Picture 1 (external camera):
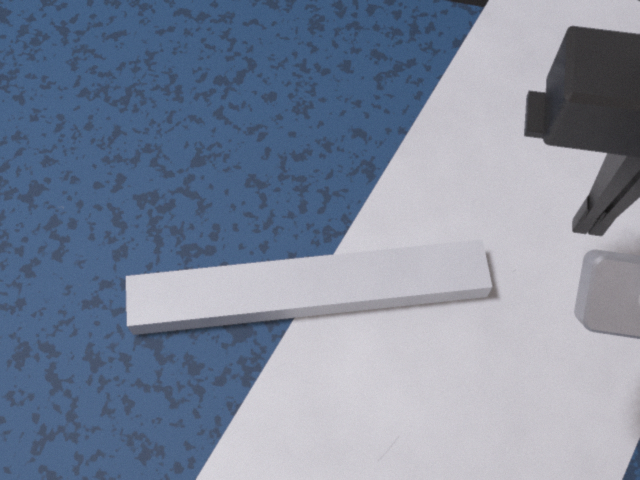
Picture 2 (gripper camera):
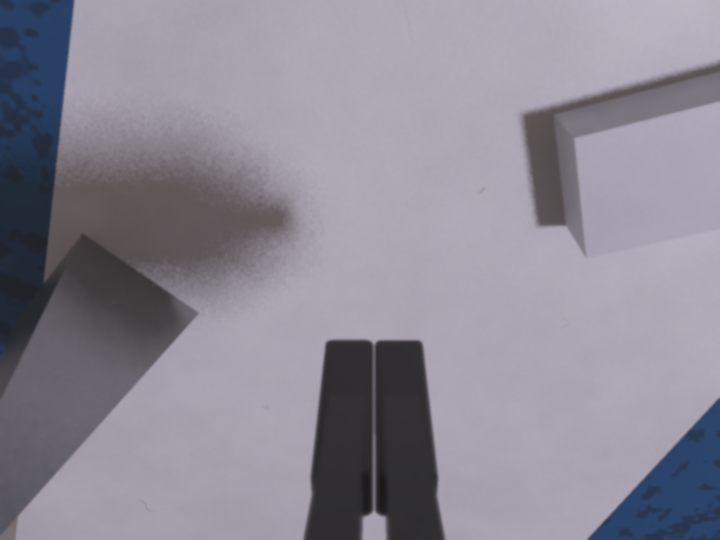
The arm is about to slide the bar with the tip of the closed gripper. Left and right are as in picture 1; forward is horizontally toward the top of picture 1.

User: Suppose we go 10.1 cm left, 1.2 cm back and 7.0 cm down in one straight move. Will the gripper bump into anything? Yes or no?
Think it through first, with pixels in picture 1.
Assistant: Path of the gripper's tip: [587, 227] to [407, 286]
Height above the table: 6.3 cm to -0.7 cm
After 7.9 cm, a finger hits the bar at [454, 259].
Answer: Yes
